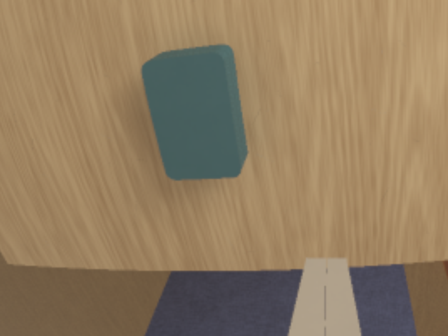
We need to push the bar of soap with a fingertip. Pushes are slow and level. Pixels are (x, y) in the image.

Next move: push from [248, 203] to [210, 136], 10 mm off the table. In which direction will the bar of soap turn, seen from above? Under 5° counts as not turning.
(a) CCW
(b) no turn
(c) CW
b
